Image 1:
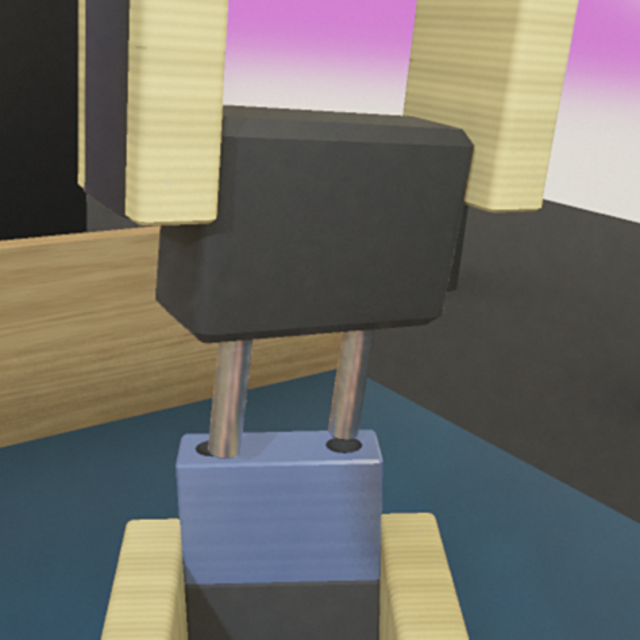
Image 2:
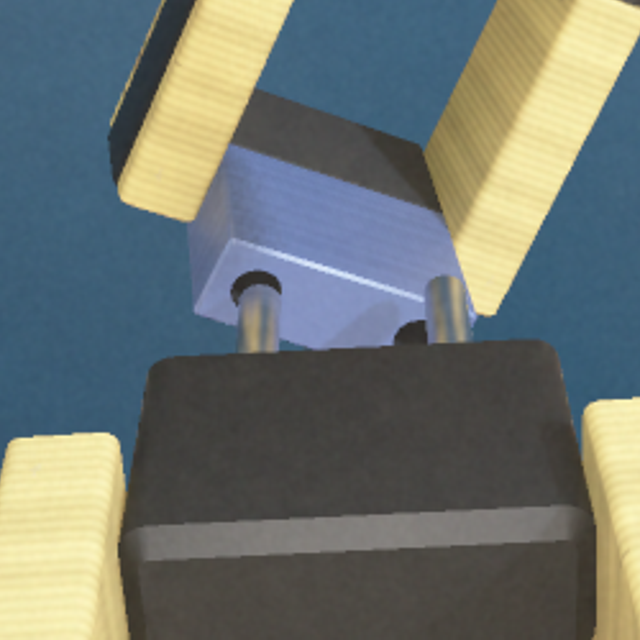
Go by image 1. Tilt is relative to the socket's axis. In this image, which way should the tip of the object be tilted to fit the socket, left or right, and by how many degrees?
Right, 7.8 degrees
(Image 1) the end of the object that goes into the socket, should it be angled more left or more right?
right
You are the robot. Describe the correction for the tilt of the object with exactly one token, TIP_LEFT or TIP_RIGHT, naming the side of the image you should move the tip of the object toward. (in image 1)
TIP_RIGHT
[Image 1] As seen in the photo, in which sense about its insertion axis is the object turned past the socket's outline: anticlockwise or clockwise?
anticlockwise
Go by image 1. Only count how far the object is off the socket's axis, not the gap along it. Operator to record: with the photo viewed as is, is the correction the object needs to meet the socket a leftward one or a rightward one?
Leftward
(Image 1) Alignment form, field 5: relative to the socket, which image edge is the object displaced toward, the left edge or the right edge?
Right edge
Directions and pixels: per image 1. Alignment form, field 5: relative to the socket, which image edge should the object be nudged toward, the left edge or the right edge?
Left edge
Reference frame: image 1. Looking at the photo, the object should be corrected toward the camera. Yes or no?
No
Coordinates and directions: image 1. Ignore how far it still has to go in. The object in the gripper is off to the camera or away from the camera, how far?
To the camera, 5 mm.
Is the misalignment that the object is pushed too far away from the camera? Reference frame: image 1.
No
